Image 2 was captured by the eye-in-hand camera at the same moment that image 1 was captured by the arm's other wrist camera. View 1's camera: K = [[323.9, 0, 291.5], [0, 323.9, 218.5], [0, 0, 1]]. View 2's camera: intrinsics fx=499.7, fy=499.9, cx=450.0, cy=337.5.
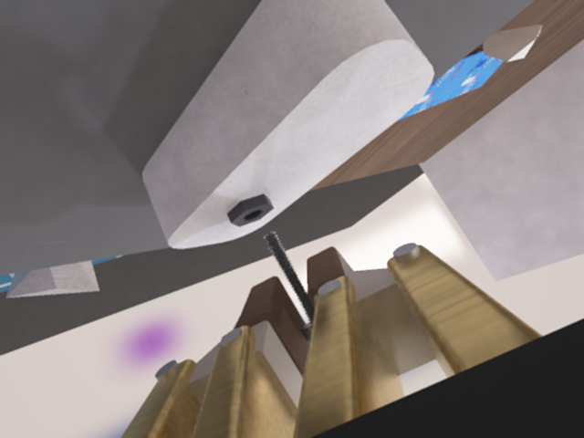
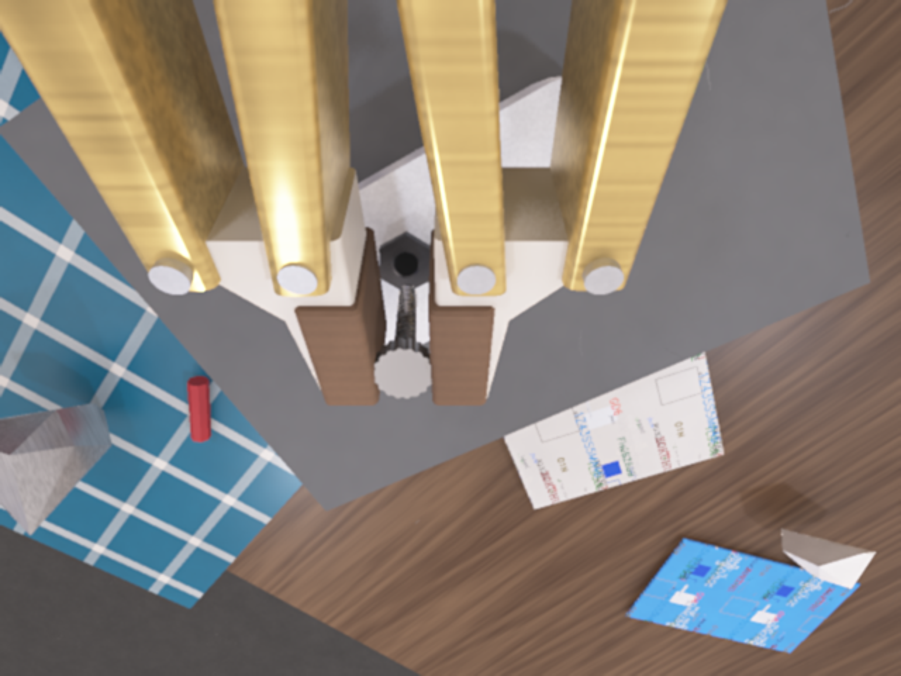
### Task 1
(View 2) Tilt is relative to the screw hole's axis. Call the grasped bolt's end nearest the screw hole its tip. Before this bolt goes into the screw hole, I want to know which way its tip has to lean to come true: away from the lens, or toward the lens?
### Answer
Away from the lens
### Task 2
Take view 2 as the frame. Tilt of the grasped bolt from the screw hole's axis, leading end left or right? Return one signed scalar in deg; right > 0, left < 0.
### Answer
-3
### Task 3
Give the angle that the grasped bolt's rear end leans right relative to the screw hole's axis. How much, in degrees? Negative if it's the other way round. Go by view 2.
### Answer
3
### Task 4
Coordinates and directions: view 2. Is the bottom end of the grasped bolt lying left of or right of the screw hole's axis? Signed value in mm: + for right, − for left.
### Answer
2
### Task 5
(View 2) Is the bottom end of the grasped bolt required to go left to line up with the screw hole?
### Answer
Yes
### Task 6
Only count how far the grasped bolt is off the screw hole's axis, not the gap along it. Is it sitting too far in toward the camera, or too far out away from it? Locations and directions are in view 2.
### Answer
Too far out away from it
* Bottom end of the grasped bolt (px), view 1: (268, 234)
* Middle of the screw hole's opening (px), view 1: (253, 215)
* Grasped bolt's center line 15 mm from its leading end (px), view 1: (294, 281)
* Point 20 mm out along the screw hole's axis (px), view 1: (284, 281)
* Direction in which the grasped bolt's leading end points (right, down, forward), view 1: [-0.49, -0.85, 0.18]
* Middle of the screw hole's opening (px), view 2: (405, 264)
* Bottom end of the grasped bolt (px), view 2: (407, 292)
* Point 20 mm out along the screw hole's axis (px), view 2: (397, 299)
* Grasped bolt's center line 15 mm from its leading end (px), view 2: (406, 328)
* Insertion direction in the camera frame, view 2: [-0.01, -0.44, 0.90]
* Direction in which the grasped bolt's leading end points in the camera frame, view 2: [-0.05, -0.51, 0.86]
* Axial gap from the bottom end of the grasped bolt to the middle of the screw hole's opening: 6 mm
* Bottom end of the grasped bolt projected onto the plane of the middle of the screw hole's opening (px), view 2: (409, 283)
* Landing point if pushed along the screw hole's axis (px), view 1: (260, 216)
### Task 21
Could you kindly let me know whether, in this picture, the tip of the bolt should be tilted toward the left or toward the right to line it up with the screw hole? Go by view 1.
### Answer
The tip should be tilted toward the right.
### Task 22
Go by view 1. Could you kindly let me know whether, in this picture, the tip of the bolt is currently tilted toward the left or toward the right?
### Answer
The tip is tilted toward the left.
